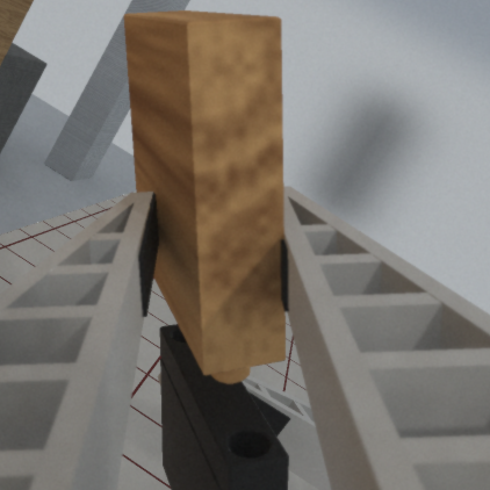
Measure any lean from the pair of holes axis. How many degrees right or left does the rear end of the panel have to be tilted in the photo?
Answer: 2° right.

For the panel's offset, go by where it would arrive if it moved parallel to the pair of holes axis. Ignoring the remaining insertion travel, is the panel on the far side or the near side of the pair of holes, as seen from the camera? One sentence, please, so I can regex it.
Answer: It is on the far side.

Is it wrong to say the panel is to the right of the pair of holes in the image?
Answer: Yes

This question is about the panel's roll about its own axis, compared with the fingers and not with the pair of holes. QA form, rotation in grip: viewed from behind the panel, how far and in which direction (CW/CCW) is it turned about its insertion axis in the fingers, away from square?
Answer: 15° CCW

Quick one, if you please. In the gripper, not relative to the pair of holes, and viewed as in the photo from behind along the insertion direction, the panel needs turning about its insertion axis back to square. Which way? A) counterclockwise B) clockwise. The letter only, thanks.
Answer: B

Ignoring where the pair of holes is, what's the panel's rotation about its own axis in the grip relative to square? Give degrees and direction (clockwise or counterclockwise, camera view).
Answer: 15° counterclockwise
